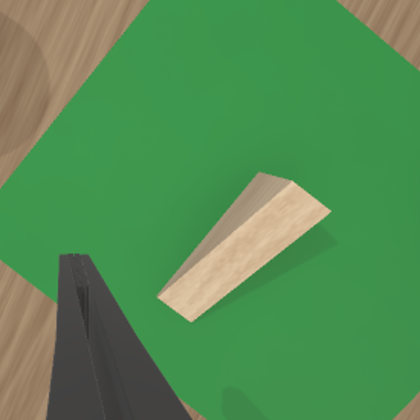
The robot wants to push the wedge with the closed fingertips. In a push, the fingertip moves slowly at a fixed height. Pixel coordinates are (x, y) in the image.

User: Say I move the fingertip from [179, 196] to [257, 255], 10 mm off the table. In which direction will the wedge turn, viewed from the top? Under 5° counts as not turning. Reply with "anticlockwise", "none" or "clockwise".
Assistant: anticlockwise
